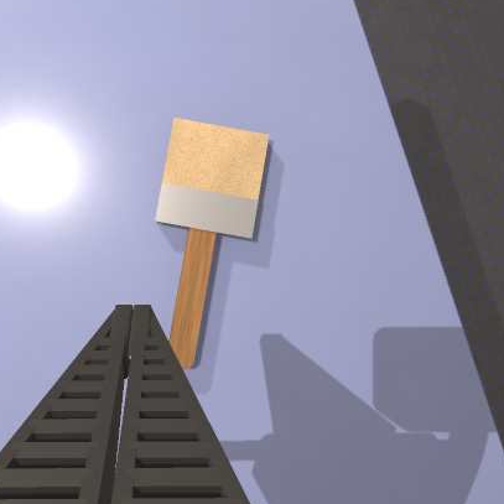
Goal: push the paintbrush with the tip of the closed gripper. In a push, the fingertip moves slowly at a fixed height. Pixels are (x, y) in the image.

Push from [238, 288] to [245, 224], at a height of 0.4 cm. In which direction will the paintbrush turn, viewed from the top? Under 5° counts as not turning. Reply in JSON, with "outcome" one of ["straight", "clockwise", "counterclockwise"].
{"outcome": "counterclockwise"}
